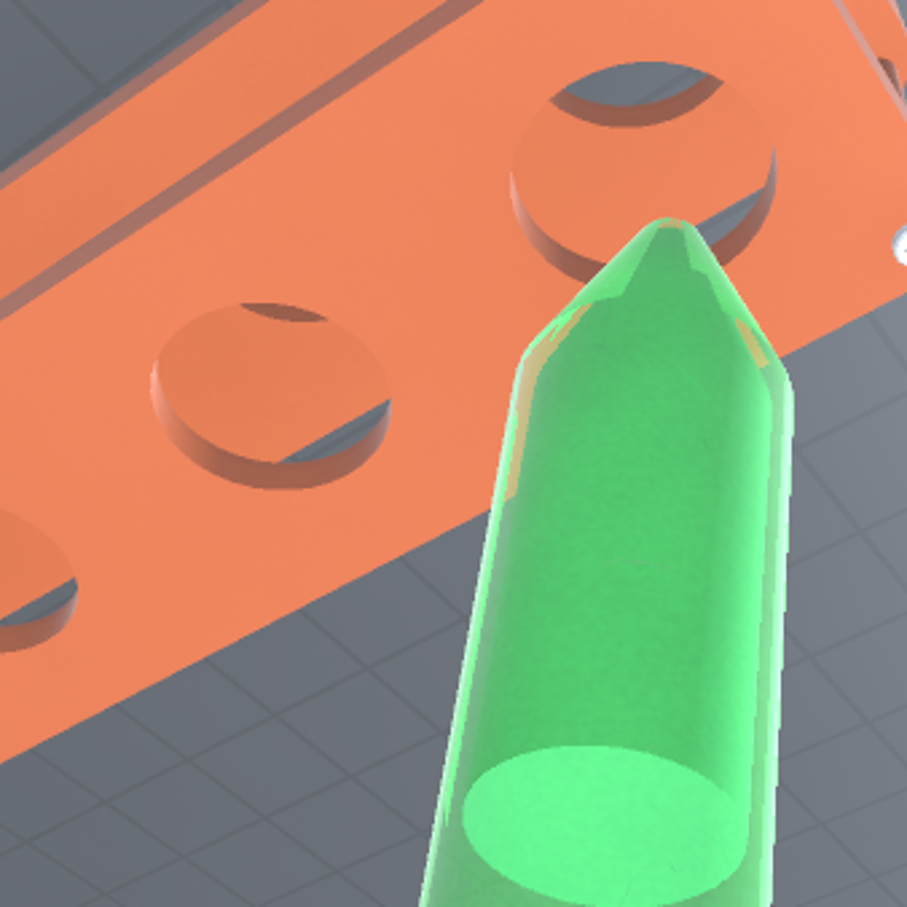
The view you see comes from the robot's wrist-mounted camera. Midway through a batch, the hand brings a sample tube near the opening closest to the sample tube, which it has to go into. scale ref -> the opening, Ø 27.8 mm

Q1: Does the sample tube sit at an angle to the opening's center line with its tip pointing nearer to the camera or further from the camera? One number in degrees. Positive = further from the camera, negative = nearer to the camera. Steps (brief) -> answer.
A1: If it were straight, the sample tube would be seen about 35° from end-on
It's seen about 38° from end-on
Its back end leans 38 - 35 = 3° further from the camera, so its tip points nearer to the camera
Final answer: -3
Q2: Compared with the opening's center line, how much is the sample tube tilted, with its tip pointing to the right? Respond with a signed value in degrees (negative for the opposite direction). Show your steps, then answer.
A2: Tip at (670, 244)
50 mm back along its center line: (629, 602)
If it were straight, that would be at (701, 580)
The difference has a component of 73.4 px to the left
At about 11.4 px/mm, that's 73.4 / 11.4 = 6.4 mm
Its back end leans asin(6.4 / 50) = 7° that way, so its tip points to the right
Final answer: +7
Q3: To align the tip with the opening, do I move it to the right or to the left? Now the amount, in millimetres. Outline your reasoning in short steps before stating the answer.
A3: Tip at (670, 244), opening at (643, 183)
Gap along the axis ≈ 3.5 mm
Pushed straight in, it lands at (668, 225)
Its miss has a component of 21.4 px to the right
Scale that way ≈ 9.55 px/mm
Offset = 21.4 / 9.55 = 2.2 mm
Final answer: Left, 2.2 mm
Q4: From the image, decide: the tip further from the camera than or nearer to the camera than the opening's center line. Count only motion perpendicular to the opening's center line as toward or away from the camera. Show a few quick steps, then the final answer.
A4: Tip at (670, 244), opening at (643, 183)
Gap along the axis ≈ 3.5 mm
Pushed straight in, it lands at (668, 225)
Its miss has a component of 44.2 px further from the camera
Scale that way ≈ 8.14 px/mm
Offset = 44.2 / 8.14 = 5.4 mm
Final answer: Further
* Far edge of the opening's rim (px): (653, 292)
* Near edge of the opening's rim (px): (632, 62)
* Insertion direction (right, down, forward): [0.00, -0.75, 0.67]
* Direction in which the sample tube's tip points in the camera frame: [0.12, -0.78, 0.61]
